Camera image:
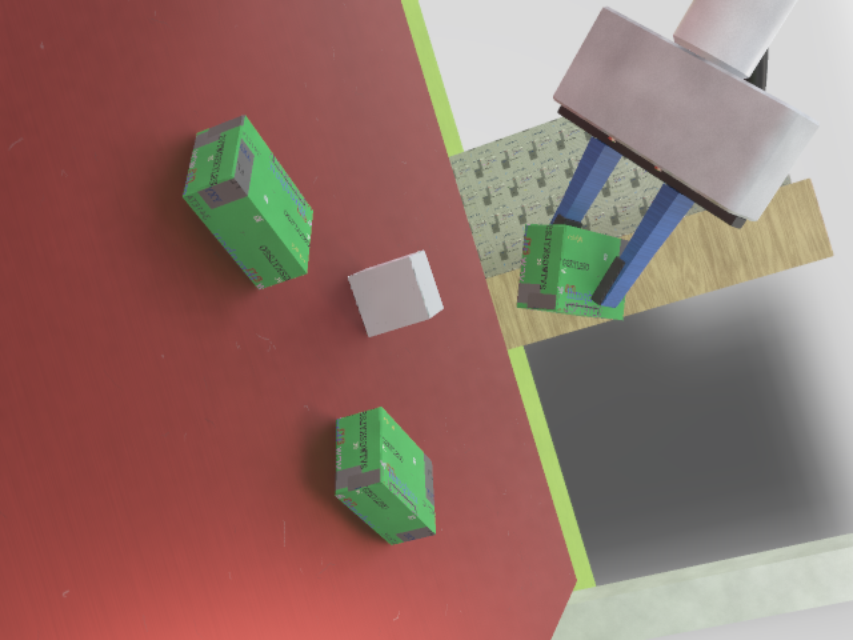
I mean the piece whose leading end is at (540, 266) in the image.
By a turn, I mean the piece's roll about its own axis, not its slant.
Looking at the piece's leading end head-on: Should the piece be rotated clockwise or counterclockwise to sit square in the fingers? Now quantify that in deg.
clockwise, 29 degrees

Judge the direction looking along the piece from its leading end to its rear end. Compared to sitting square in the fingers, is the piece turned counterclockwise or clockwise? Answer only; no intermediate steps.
counterclockwise

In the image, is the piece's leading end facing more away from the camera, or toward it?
toward

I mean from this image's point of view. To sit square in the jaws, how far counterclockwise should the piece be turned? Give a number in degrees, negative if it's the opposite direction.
-29

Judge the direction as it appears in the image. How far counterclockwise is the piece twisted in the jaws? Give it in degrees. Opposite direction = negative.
+29
